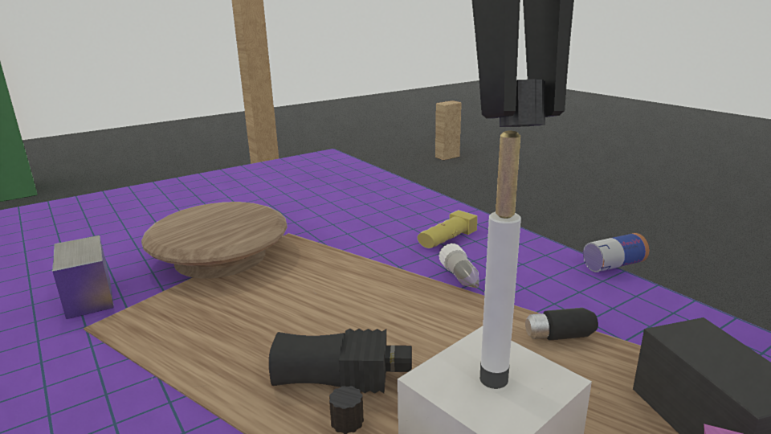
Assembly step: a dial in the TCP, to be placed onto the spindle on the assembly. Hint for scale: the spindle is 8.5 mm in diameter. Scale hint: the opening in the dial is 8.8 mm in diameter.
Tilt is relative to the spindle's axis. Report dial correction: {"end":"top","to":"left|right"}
{"end":"top","to":"right"}

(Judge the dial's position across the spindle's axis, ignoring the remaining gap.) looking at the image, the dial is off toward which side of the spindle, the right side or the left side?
the right side

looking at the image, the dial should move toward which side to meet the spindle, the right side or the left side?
the left side

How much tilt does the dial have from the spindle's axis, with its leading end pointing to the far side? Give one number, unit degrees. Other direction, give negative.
-15

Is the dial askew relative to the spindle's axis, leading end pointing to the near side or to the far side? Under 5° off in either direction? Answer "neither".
near side

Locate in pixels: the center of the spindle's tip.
(510,132)

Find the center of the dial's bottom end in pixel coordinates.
(521,125)

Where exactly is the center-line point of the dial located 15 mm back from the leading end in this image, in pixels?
(521,89)

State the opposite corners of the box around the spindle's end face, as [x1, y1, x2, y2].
[503, 130, 517, 133]

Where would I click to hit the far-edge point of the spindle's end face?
(510,130)

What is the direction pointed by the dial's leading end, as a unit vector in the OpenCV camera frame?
[0.03, 0.99, 0.11]

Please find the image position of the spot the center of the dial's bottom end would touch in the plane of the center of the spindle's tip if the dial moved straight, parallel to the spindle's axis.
(521,133)
